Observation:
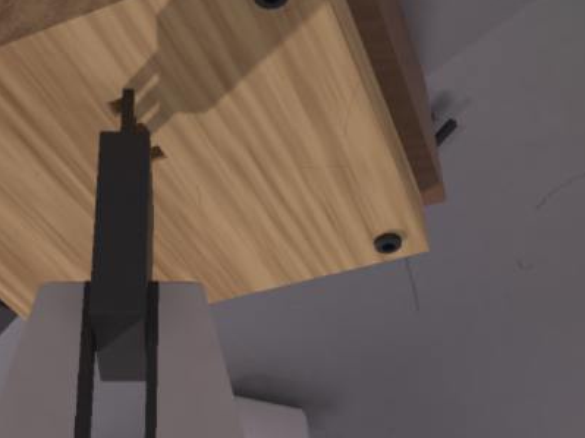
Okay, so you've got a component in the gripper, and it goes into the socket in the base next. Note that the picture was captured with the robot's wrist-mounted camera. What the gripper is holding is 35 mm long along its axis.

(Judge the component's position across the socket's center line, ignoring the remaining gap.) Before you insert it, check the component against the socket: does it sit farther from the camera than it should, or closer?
Closer

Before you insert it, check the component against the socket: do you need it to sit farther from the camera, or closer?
Farther

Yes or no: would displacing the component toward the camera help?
No

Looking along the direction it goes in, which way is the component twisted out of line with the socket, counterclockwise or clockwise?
It's twisted 24° clockwise out of line.

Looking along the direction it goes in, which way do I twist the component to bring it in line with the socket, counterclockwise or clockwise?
Twist it 24° counterclockwise.

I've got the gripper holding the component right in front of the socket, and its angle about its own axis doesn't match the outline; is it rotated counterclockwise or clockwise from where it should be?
It's rotated 24° clockwise from where it should be.

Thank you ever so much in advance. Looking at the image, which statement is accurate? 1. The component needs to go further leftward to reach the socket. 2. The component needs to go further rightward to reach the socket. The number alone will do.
2

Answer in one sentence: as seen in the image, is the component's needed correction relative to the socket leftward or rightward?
Its needed correction is rightward.

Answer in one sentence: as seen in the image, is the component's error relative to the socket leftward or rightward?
Its error is leftward.
